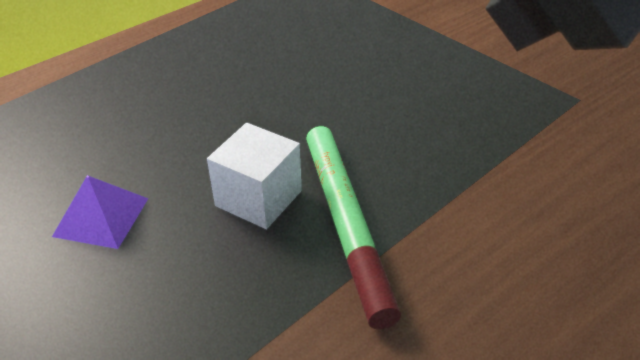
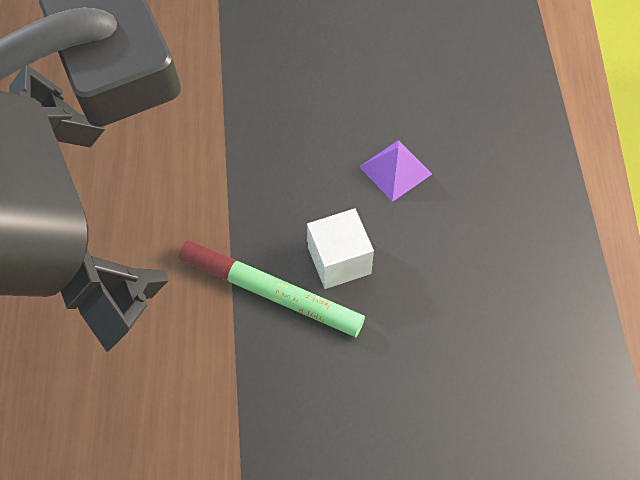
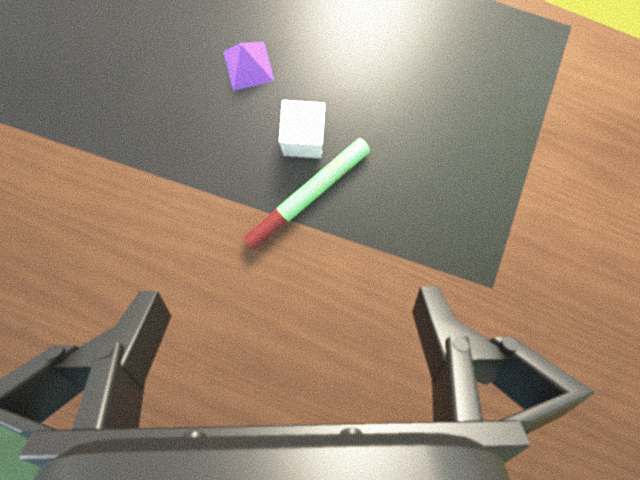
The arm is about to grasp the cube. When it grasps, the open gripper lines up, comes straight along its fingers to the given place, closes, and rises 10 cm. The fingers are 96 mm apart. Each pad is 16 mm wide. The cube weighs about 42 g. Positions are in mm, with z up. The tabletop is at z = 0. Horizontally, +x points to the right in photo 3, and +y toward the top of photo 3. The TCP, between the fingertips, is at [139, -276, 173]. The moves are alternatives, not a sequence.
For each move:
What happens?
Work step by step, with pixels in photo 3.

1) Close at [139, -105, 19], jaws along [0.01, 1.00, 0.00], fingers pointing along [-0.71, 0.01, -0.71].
Open fingertips: [305, 139] and [306, 36]
Their height above the table: 19 mm
Way in: a finger hits the cube at [322, 131].
Answer: A finger hits the cube on the way in.

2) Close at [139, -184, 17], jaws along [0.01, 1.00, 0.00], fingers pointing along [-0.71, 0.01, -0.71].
Open fingertips: [304, 226] and [305, 120]
Their height above the table: 17 mm
Way in: a finger hits the cube at [324, 103].
Answer: A finger hits the cube on the way in.

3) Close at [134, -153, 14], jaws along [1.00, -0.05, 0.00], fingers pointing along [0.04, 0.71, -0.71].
Open fingertips: [247, 138] and [352, 144]
Their height above the table: 14 mm
Way in: a finger hits the marker at [352, 157].
Answer: A finger hits the marker on the way in.

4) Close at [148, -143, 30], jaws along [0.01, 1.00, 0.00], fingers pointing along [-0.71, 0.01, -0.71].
Open fingertips: [315, 177] and [316, 69]
Their height above the table: 30 mm
Way in: clear.
The fingers overlap it by 9 mm from their tips.
Width at the pads: 35 mm
Once gripped, the pads press on it head-on.
Weight: about 42 g
Center of mass: [303, 131]
The pads can hold that.
Answer: It's held firmly, and lifts cleanly.

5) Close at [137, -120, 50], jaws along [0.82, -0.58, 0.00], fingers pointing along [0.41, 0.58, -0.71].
Open fingertips: [253, 50] and [351, 118]
Their height above the table: 50 mm
Way in: clear.
Between the pads: nothing. They close 12 mm to the side of it.
Answer: The fingers miss it, and close on air.
